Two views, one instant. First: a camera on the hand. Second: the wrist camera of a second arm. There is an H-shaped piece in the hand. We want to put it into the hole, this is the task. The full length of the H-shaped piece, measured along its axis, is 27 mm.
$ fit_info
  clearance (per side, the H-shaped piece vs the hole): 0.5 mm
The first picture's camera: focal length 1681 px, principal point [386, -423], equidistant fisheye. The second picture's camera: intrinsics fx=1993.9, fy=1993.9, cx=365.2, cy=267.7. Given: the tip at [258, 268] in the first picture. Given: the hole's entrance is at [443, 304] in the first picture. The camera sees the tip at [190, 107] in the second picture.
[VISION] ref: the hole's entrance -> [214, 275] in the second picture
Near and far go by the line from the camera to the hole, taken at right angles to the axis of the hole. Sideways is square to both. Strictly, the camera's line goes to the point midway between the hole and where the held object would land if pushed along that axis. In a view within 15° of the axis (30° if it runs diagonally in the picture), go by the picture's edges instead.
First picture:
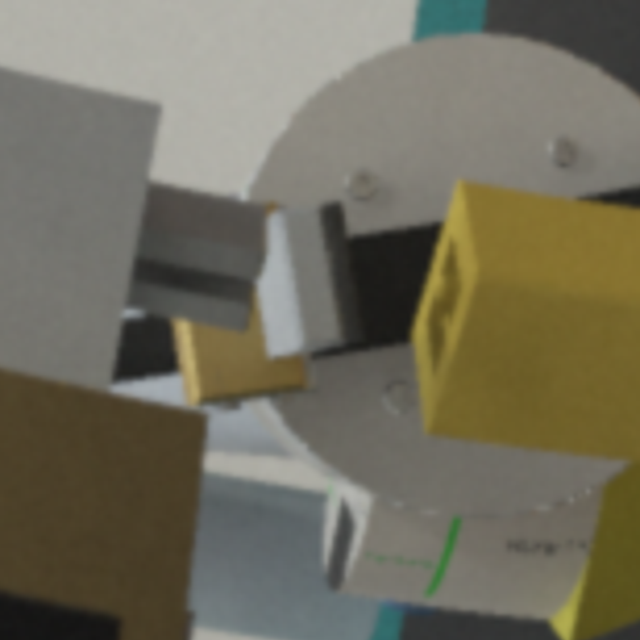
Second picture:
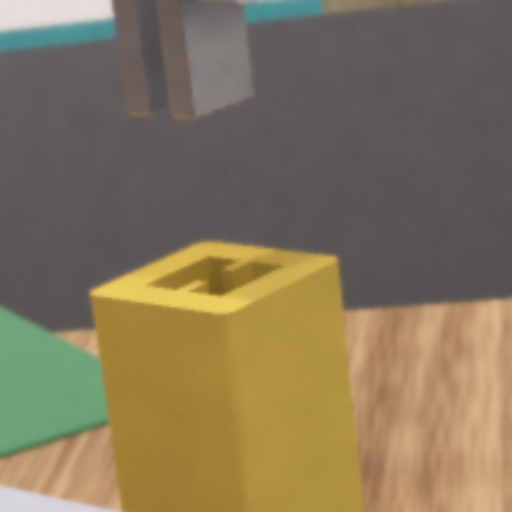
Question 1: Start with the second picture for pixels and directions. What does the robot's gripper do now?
It's lined up and straight, so push it straight in.
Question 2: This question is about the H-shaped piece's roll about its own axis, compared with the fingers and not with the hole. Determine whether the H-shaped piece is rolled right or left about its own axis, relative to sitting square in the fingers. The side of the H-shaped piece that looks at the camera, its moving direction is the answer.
Right
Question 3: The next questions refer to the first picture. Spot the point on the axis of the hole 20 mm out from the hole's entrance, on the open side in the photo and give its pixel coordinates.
[195, 258]
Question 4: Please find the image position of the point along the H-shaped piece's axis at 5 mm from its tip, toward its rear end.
[196, 256]
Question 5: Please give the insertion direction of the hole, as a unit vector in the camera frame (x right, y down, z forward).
[0.97, 0.23, 0.08]
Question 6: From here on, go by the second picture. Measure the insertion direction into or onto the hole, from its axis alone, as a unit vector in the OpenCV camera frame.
[0.10, 0.95, 0.30]
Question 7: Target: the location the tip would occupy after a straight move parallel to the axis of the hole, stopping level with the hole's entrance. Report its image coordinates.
[211, 276]
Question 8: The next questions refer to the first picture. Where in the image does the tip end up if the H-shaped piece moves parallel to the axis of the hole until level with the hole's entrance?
[443, 302]
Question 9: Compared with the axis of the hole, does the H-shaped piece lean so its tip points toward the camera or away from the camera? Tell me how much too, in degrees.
0°
